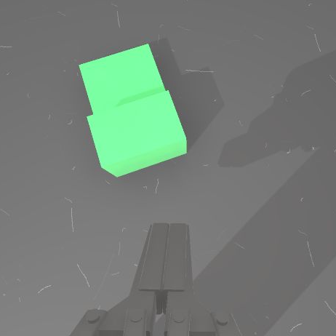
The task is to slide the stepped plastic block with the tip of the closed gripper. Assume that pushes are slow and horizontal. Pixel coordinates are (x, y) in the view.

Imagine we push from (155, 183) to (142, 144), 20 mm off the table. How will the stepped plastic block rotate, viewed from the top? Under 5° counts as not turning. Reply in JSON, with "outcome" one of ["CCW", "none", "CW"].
{"outcome": "none"}
